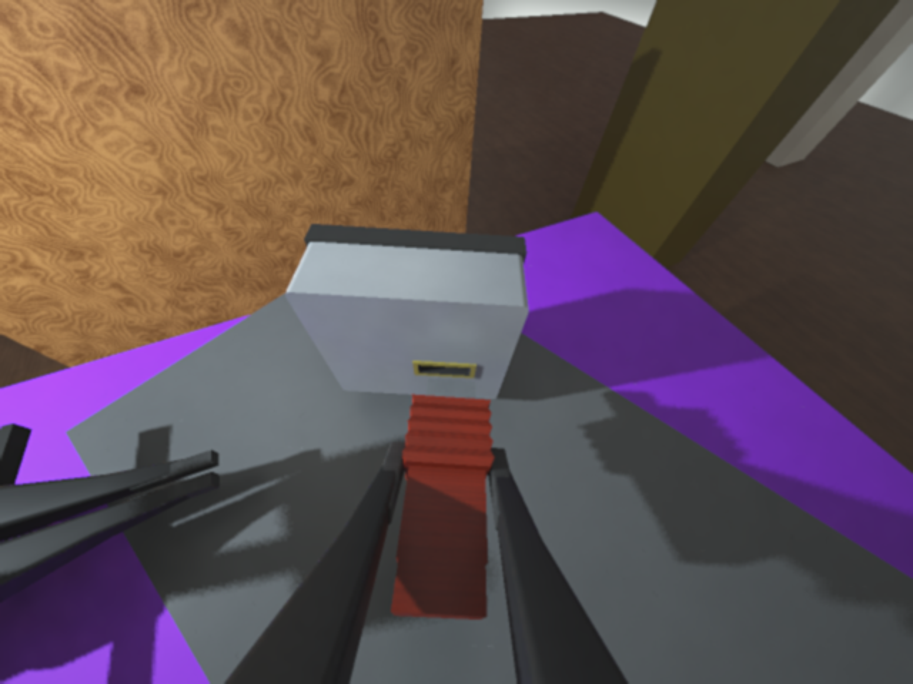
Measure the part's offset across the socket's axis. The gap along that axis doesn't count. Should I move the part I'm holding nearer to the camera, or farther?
I should move it farther.

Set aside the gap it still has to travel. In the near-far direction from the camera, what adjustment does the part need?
Move it farther from the camera.

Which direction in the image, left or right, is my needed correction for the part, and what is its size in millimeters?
Left, 4.7 mm

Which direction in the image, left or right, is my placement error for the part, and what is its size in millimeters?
Right, 4.7 mm

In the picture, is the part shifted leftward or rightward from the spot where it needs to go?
It's shifted rightward.

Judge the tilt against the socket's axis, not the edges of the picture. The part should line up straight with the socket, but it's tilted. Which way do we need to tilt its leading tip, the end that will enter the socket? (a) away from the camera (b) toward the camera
b
